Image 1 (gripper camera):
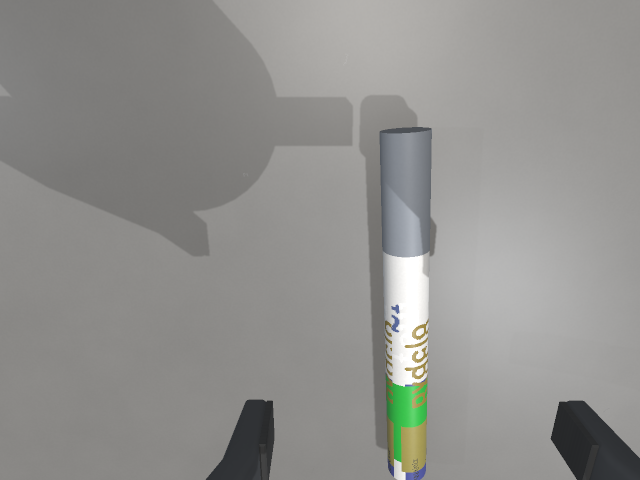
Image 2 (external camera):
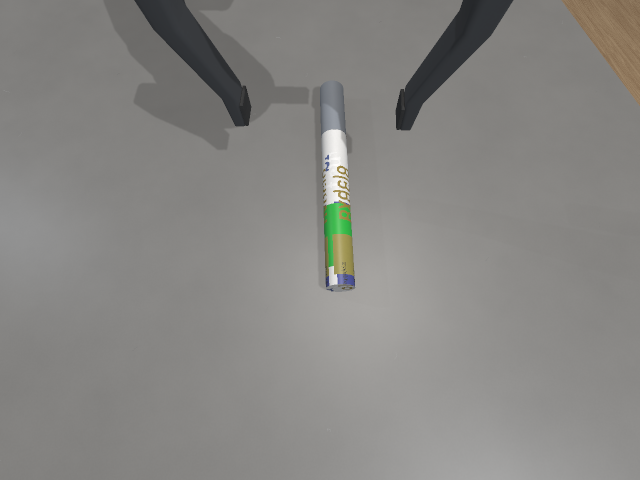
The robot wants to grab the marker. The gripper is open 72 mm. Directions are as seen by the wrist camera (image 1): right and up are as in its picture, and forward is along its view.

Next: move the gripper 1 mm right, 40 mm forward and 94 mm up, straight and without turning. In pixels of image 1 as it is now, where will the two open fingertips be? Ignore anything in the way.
[289, 105] and [493, 105]

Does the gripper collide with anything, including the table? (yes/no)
yes
